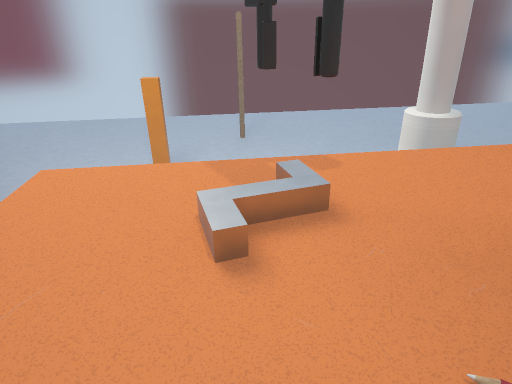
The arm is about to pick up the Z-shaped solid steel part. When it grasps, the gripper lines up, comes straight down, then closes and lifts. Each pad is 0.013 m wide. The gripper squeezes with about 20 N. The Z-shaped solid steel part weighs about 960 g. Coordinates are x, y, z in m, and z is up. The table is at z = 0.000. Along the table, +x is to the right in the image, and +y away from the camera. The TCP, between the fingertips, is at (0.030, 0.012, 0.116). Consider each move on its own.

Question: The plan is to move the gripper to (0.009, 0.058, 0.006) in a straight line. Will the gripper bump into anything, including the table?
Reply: Yes.

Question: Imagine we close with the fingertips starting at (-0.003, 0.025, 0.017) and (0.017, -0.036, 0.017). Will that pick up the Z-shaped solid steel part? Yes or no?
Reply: Yes

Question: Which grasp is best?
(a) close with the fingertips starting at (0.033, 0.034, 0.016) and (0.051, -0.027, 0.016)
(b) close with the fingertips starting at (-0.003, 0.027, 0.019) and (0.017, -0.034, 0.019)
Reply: (b)

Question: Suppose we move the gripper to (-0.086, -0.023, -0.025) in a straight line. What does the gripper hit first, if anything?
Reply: The Z-shaped solid steel part

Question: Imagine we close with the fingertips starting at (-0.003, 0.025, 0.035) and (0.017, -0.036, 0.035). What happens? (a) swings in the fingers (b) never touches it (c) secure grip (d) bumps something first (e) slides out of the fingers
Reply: b

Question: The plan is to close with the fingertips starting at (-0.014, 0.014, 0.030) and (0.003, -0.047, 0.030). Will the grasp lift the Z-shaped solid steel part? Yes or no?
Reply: No

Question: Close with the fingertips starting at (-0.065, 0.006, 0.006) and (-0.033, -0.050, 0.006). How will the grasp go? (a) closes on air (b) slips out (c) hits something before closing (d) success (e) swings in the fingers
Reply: c

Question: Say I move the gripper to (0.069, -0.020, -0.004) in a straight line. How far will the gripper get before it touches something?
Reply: About 0.099 m

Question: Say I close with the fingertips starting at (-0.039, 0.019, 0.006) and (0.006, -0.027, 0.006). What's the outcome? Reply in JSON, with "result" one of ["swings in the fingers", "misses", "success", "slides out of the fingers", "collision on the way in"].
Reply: {"result": "swings in the fingers"}

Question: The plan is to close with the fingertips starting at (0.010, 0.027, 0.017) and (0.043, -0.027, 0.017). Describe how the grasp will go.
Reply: It swings in the fingers, since they grip too far from its center of mass.

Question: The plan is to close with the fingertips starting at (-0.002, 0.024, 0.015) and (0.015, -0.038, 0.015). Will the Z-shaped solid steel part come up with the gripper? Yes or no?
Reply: Yes

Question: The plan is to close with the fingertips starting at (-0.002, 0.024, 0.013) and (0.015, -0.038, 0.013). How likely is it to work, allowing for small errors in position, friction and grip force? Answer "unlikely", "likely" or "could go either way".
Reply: likely

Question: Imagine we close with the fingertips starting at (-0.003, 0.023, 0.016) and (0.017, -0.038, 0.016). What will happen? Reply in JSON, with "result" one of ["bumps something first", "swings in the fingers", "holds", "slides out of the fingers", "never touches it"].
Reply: {"result": "holds"}
